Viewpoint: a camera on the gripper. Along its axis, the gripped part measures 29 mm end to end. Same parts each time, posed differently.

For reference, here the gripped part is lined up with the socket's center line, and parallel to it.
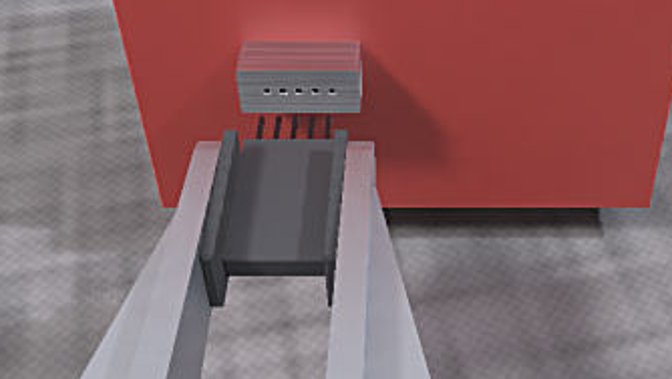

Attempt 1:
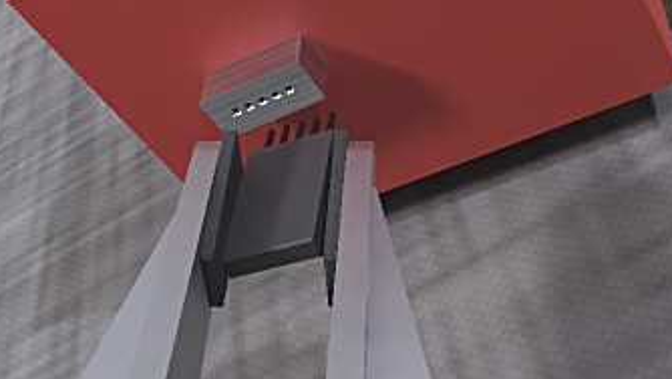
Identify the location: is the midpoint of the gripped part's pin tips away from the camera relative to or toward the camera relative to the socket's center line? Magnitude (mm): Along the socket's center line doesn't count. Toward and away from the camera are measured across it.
5 mm toward
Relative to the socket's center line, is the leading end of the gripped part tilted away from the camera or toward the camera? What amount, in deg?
4° away
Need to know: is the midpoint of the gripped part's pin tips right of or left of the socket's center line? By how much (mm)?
7 mm right
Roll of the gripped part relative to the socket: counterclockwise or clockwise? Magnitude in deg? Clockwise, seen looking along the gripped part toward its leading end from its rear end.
7° clockwise
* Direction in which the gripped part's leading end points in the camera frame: [0.05, -0.61, 0.79]

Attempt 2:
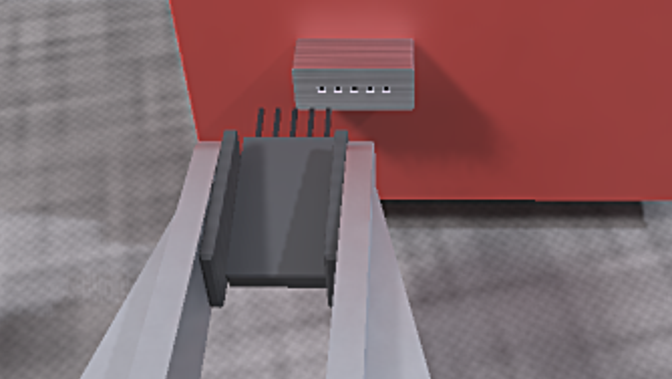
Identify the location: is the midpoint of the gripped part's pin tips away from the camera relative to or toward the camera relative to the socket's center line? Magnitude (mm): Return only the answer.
1 mm toward
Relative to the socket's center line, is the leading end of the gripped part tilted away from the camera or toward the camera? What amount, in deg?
8° toward
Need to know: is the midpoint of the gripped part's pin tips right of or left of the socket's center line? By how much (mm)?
9 mm left
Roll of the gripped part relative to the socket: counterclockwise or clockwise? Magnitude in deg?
0°
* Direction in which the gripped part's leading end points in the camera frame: [0.00, -0.79, 0.61]

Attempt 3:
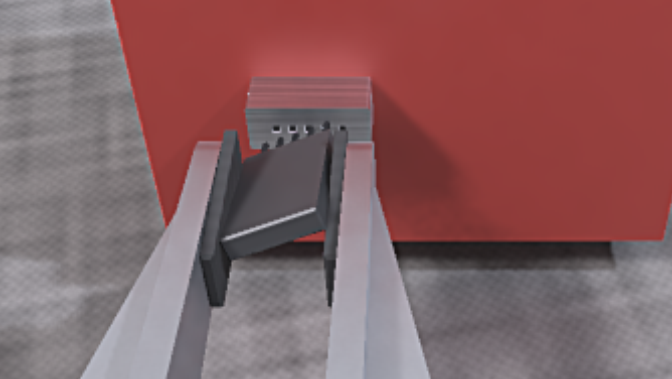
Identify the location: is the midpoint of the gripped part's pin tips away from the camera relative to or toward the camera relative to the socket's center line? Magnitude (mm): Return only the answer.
1 mm away
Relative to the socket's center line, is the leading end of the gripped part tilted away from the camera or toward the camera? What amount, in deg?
17° away
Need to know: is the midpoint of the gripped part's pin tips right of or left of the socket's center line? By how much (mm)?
2 mm left
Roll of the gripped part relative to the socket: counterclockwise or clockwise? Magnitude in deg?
21° counterclockwise
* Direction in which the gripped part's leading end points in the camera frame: [0.00, -0.43, 0.90]

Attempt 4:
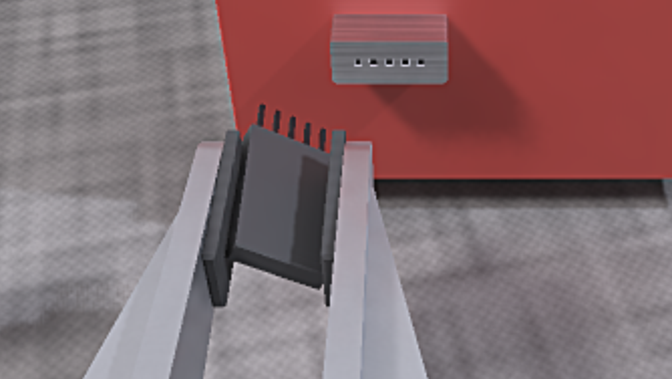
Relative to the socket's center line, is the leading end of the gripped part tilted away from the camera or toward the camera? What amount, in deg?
0°
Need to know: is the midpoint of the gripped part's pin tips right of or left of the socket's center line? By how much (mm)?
14 mm left
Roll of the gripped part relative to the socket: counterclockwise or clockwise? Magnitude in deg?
30° clockwise
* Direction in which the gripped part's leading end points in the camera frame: [-0.02, -0.67, 0.74]

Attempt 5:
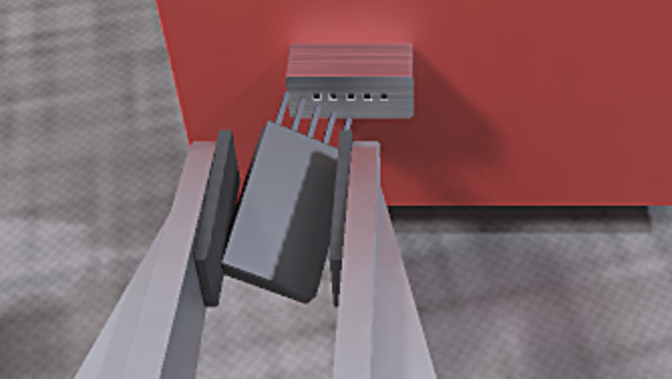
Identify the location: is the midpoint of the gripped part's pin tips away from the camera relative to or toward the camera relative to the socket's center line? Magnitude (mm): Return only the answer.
1 mm away
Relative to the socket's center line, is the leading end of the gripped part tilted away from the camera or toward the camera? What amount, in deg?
13° toward
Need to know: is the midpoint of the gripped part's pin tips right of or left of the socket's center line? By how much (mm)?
5 mm left
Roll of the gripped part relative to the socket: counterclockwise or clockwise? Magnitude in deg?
27° clockwise
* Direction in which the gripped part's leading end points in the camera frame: [0.19, -0.83, 0.52]

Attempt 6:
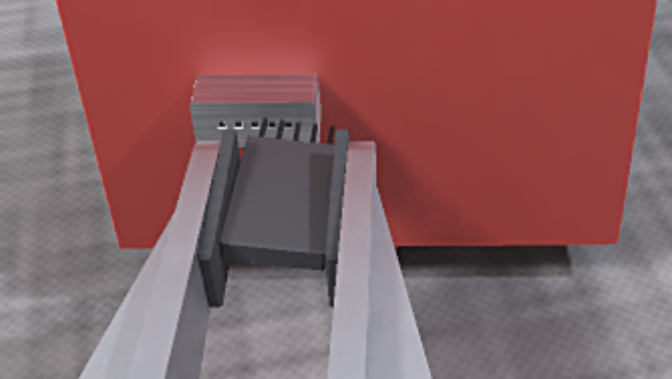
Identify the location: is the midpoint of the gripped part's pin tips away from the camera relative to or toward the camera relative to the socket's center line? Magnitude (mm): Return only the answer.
2 mm toward
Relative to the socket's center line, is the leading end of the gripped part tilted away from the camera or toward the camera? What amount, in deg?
3° away
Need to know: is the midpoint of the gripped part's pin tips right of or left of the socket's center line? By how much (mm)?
7 mm right
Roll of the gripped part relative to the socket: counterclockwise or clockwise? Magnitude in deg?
7° clockwise
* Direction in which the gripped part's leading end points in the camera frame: [0.02, -0.59, 0.81]

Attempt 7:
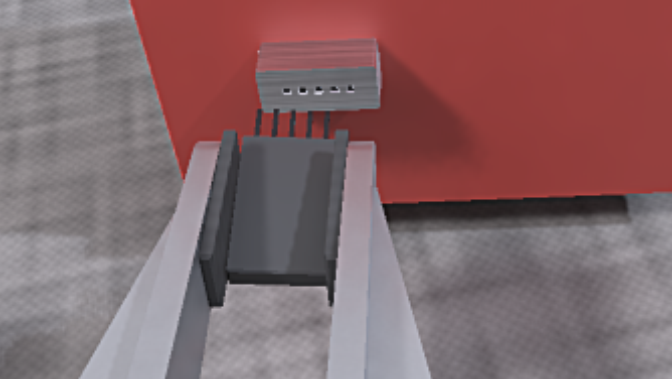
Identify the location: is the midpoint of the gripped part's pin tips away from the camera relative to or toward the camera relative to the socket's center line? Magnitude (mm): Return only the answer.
2 mm toward
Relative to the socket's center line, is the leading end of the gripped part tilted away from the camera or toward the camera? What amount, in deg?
8° toward
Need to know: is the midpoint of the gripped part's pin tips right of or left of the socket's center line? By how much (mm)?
3 mm left
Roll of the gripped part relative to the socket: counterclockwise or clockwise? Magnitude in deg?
7° clockwise
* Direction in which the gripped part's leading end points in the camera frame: [-0.01, -0.77, 0.64]
